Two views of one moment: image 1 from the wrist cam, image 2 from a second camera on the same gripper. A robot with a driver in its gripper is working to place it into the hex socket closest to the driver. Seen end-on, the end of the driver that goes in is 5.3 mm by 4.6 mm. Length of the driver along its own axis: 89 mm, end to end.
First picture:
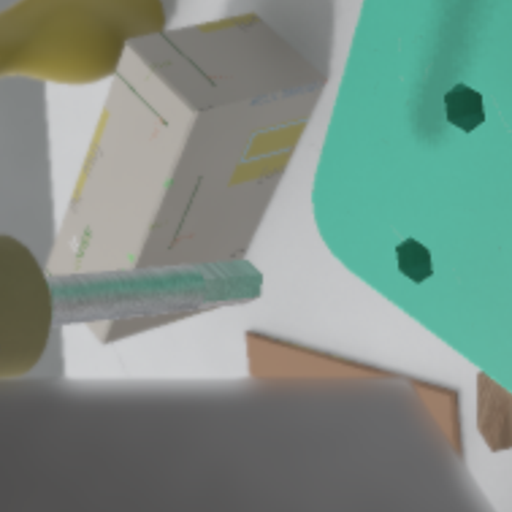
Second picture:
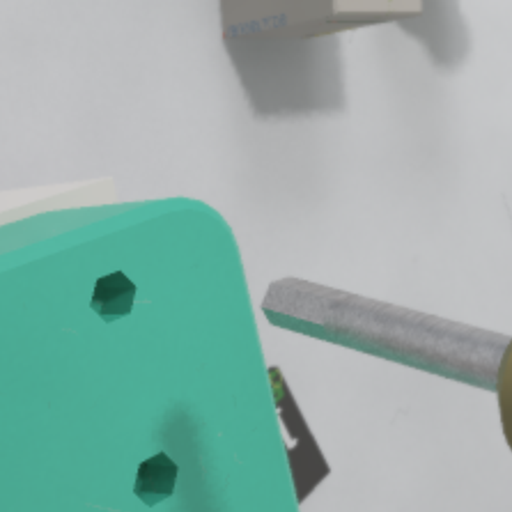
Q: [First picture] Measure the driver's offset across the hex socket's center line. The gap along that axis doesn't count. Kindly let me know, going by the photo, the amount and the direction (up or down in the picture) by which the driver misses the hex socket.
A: Up, 4 mm

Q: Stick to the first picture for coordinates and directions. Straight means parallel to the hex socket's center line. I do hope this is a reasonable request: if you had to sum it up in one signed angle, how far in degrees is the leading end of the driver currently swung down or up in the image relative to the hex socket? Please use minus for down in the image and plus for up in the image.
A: -8°

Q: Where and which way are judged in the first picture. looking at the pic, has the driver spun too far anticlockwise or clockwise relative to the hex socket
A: clockwise

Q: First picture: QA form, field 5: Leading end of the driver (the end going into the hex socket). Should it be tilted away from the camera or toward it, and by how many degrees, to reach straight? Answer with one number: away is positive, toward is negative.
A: -10°

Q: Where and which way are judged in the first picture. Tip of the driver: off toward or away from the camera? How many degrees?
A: Away, 10°

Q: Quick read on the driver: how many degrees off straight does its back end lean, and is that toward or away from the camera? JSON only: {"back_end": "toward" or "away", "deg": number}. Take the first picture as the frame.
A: {"back_end": "toward", "deg": 10}
